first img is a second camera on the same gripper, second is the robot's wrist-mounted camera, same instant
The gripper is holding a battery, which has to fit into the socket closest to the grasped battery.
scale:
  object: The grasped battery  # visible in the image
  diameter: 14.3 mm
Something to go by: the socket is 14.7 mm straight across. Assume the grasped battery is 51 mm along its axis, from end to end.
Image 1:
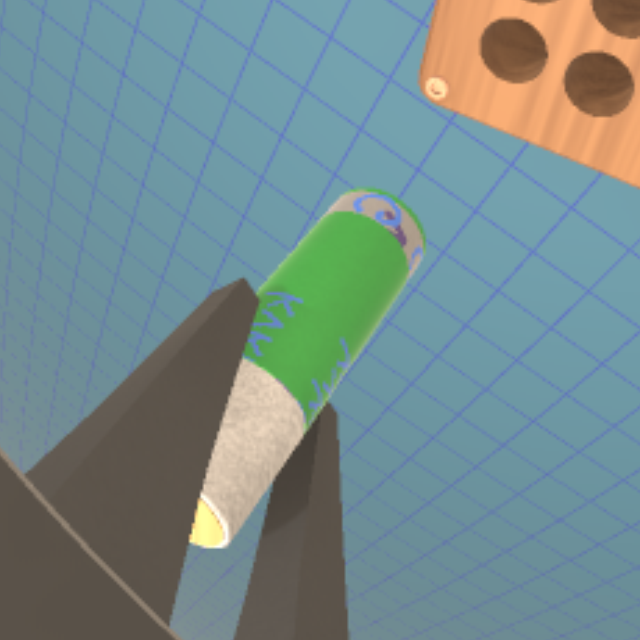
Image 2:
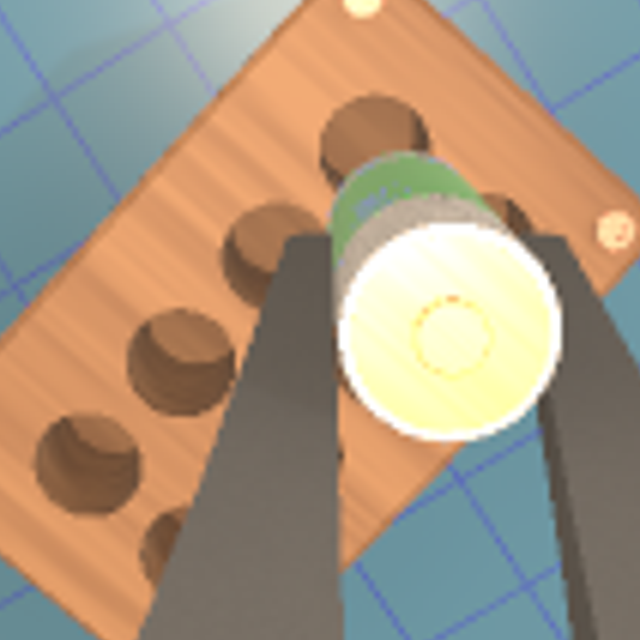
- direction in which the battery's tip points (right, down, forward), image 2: [0.00, -0.12, 0.99]

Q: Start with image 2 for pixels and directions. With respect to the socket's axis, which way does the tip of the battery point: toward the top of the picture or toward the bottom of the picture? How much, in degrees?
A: 0.0°

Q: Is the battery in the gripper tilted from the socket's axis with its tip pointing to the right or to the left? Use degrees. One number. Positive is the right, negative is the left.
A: 0.0
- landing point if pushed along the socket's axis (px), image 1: (517, 49)
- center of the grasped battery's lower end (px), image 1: (379, 230)
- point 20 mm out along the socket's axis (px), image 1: (482, 90)
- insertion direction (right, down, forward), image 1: [0.39, -0.49, 0.78]
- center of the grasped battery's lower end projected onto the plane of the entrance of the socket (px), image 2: (374, 159)
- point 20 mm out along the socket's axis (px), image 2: (382, 166)
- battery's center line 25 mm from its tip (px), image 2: (423, 272)
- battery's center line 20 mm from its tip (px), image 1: (310, 320)
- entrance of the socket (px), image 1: (513, 50)
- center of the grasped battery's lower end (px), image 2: (405, 228)
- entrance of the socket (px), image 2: (375, 151)

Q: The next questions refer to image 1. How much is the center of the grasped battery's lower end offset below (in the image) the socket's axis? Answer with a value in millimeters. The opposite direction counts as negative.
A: -0.5
